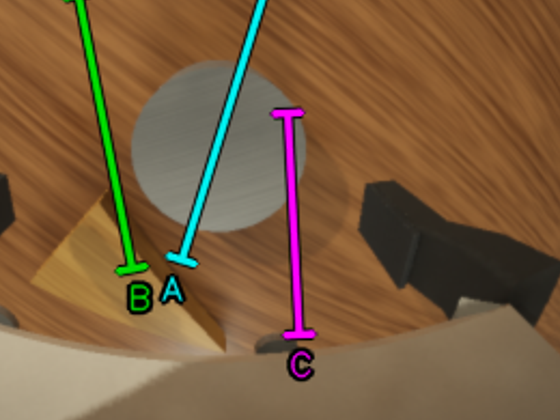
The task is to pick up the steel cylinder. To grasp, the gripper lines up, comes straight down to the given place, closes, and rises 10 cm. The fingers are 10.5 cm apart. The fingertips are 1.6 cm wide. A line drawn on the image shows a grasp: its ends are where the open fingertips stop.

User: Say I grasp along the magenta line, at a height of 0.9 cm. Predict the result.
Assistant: A finger hits the steel cylinder on the way in.
